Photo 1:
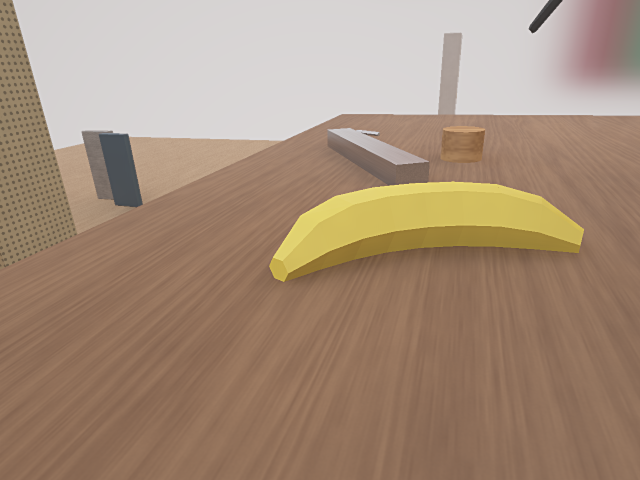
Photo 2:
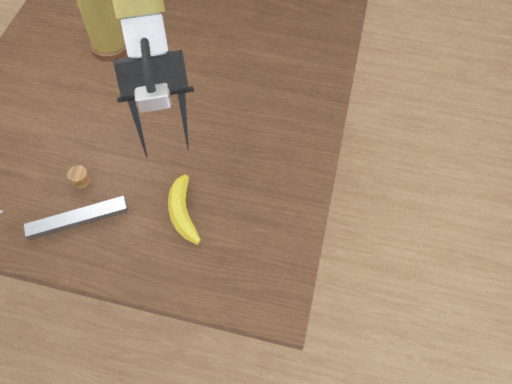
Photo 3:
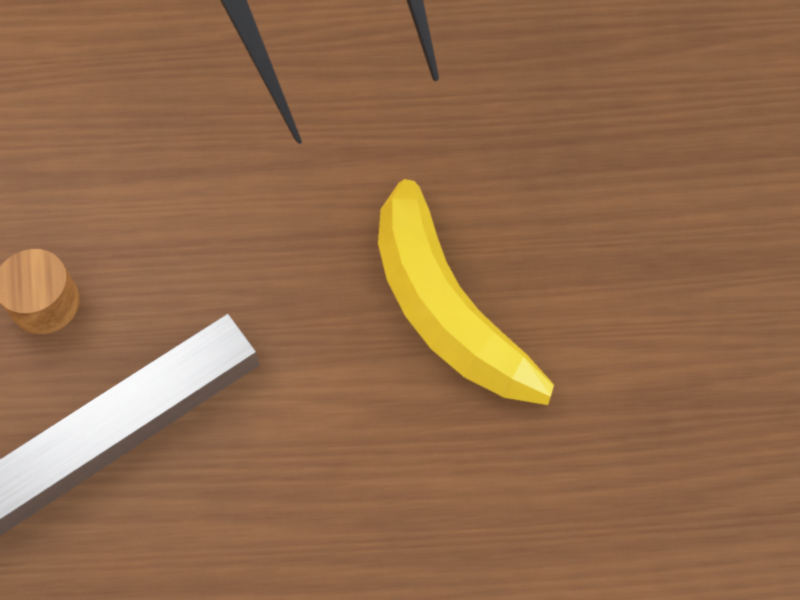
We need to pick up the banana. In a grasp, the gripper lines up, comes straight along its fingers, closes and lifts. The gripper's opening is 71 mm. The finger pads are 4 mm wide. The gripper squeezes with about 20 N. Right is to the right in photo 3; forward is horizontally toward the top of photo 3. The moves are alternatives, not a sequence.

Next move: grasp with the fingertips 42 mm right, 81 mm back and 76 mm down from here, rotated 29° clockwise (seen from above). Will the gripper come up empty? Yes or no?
Yes

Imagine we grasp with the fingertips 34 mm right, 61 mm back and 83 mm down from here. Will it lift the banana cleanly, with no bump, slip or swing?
Yes.

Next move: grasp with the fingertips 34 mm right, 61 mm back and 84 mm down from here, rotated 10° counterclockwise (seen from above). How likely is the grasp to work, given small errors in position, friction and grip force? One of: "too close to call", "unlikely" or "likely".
likely

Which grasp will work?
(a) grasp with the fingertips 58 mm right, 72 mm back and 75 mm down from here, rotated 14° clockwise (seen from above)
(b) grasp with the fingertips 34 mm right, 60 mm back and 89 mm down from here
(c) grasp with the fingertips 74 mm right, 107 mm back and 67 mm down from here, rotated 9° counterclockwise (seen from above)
(b)

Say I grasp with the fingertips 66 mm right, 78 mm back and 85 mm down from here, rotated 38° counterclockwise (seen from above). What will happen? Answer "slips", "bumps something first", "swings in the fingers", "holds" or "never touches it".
holds

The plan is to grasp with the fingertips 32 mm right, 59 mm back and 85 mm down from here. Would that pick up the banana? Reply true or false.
true
